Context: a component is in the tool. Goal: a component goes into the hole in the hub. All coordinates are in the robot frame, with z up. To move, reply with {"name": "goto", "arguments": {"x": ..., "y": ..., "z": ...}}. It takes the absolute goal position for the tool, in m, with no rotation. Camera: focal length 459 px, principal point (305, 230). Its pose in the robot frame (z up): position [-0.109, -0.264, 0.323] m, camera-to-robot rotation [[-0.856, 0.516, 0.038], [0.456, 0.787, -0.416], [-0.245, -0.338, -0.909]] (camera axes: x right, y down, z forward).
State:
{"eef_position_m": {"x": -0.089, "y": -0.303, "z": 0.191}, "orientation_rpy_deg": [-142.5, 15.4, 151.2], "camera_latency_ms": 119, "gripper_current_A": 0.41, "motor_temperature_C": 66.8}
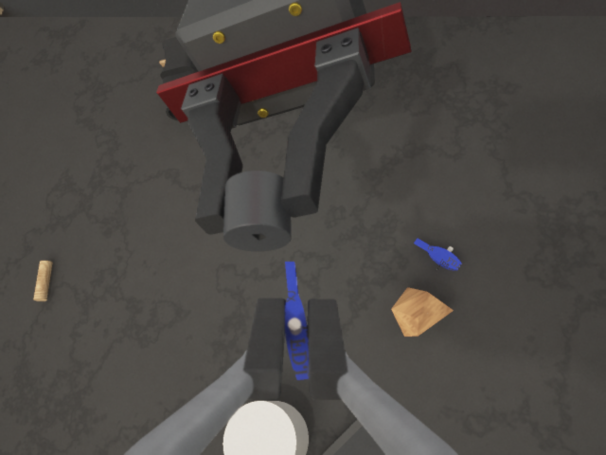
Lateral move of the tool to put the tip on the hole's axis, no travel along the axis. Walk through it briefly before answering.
Now at {"x": -0.089, "y": -0.303, "z": 0.191}
Move by {"x": 0.008, "y": -0.004, "z": 0.003}
x: -0.089 + 0.008 = -0.081
y: -0.303 - 0.004 = -0.307
z: 0.191 + 0.003 = 0.194
=> {"name": "goto", "arguments": {"x": -0.081, "y": -0.307, "z": 0.194}}
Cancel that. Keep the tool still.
{"name": "goto", "arguments": {"x": -0.089, "y": -0.303, "z": 0.191}}
